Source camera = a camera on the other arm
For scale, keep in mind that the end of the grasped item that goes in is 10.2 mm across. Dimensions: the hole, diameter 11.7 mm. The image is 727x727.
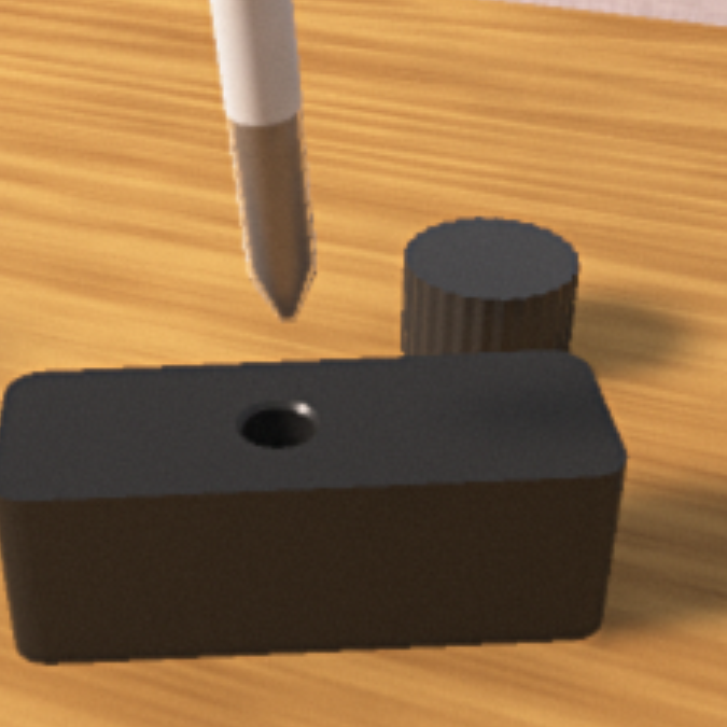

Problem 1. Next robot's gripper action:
Swing the grasped item's tail end 5° right and 8° to the far side, pivoting on its tip. Shift the grasped item 1.8 mm left and 2.5 mm to the far side. Then push it straight in.
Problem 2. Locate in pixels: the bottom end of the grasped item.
[288, 318]
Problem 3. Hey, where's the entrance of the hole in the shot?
[278, 423]
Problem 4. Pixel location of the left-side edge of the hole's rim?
[241, 424]
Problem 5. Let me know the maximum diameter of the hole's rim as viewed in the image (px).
73
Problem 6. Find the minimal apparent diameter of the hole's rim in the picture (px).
41
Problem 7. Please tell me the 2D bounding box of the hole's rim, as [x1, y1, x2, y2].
[241, 403, 314, 444]
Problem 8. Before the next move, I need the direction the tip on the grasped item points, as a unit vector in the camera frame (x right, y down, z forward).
[0.10, 0.73, 0.68]
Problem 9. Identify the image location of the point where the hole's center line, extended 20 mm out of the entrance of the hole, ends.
[276, 315]
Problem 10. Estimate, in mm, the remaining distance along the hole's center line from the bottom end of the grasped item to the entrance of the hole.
20.9 mm
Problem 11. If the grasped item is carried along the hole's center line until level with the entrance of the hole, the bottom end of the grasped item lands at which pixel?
[289, 432]
